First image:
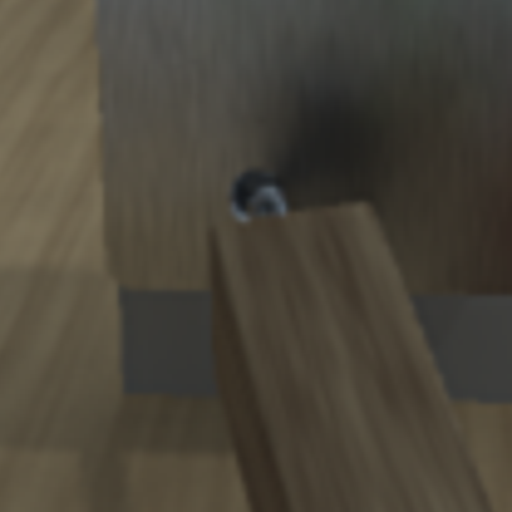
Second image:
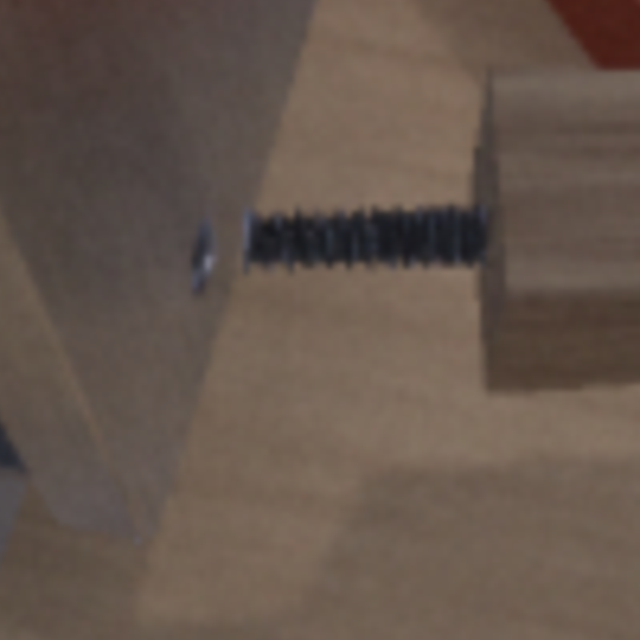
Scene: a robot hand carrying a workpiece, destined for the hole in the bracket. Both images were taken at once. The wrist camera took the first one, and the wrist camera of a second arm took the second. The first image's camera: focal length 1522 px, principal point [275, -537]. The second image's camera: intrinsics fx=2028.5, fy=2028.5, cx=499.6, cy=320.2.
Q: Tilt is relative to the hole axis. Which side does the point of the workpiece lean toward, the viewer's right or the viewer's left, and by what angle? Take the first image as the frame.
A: The viewer's left, 17°
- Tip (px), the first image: [266, 207]
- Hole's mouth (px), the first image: [256, 197]
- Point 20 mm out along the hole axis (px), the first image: [238, 268]
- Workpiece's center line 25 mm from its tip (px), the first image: [300, 312]
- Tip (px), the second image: [243, 241]
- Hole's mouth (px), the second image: [204, 253]
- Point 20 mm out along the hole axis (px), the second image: [432, 298]
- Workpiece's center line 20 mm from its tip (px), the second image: [475, 235]
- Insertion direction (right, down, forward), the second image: [-0.98, -0.20, 0.08]
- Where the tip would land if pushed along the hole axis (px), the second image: [210, 235]
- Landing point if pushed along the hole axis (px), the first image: [268, 198]
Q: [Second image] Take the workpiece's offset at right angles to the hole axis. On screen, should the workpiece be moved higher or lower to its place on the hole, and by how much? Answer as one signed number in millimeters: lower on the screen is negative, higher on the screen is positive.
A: -1.6 mm
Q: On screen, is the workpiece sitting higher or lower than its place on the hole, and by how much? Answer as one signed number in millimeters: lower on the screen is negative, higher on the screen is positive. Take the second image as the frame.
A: +1.6 mm
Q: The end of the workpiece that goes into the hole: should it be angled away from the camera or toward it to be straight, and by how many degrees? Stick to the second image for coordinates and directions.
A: Away from the camera, 11°
